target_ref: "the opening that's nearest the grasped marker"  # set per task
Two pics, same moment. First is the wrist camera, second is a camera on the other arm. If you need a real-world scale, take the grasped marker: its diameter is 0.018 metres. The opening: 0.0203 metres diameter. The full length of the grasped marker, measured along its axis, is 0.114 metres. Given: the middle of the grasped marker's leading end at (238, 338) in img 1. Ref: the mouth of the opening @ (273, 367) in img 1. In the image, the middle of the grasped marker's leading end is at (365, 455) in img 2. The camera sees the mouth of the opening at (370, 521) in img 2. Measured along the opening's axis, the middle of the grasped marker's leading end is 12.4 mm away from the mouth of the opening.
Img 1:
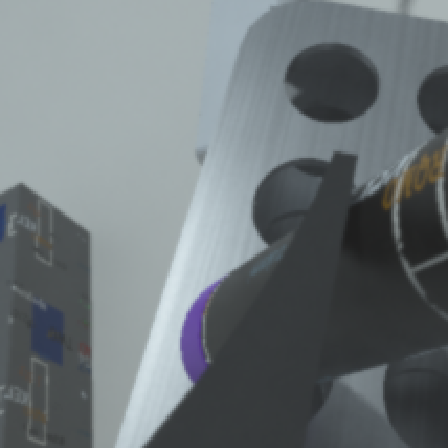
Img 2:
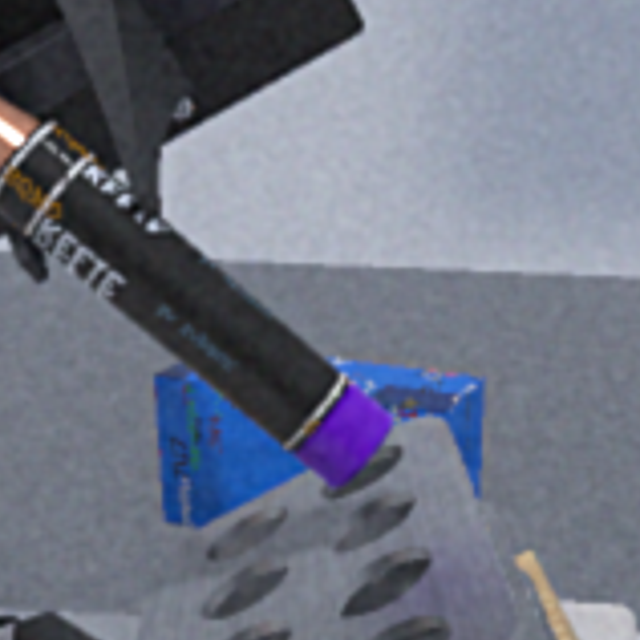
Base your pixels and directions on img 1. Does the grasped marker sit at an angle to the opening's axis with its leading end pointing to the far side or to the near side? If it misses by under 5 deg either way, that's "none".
Far side
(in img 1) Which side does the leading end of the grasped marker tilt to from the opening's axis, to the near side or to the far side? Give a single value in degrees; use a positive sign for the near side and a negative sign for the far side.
-11
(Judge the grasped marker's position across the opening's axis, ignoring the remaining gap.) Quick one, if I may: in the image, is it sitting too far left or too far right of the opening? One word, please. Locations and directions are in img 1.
left
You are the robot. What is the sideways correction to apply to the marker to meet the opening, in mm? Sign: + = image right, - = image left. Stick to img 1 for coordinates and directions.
+5.7 mm
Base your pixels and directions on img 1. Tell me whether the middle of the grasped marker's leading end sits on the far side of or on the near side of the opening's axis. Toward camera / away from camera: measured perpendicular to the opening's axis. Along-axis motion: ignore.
Far side
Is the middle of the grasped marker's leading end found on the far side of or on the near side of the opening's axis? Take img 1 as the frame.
Far side
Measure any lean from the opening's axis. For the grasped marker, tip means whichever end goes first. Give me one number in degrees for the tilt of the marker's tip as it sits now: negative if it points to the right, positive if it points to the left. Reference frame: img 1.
+19°
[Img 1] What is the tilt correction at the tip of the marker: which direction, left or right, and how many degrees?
Right, 19°
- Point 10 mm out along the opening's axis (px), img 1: (275, 348)
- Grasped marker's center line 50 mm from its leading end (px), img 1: (383, 271)
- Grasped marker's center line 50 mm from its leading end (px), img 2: (155, 277)
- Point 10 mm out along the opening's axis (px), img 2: (345, 479)
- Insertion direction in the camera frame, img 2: [0.45, 0.77, 0.46]
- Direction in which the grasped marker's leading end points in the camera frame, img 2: [0.74, 0.61, 0.30]
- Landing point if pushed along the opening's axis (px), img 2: (396, 507)
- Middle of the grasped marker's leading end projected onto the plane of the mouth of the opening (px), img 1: (238, 363)
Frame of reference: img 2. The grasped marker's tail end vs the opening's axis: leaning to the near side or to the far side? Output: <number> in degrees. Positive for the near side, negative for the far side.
-9
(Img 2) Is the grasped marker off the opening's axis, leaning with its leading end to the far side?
No
